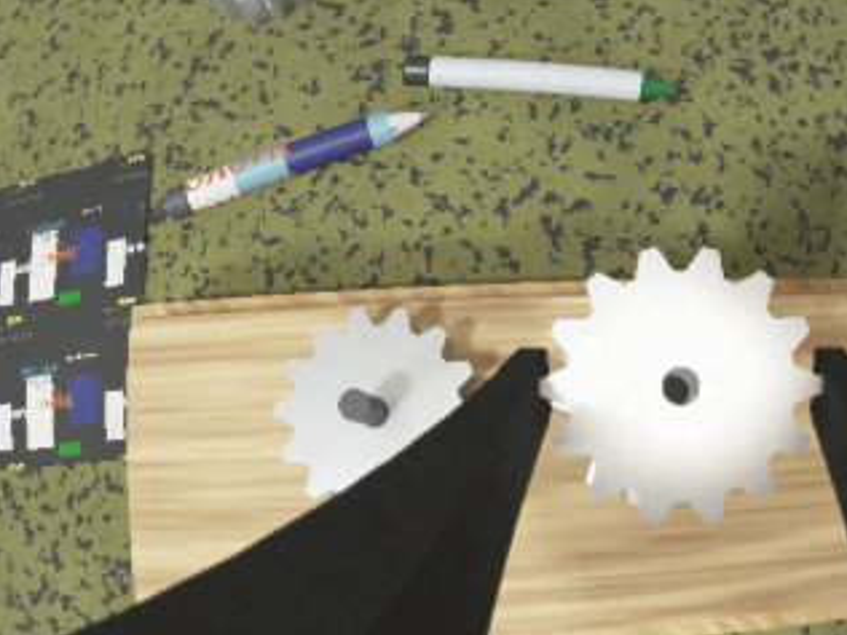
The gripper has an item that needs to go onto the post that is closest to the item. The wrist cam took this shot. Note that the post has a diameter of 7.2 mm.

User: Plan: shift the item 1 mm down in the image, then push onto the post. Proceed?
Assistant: No. Swing the item's back end 10 degrees right and 7 degrees up in the image, pivoting on its leading end. Then make that move, and slide it straight on.
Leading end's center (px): (680, 385)
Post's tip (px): (673, 391)
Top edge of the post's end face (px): (673, 375)
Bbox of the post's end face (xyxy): [656, 375, 689, 407]
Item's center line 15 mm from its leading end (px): (680, 386)

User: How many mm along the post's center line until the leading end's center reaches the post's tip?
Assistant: Can't tell exactly when looking along the axis: roughly 0 to 9 mm. A look from the side would settle it.
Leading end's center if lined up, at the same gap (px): (678, 388)
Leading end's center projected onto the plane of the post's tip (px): (675, 389)
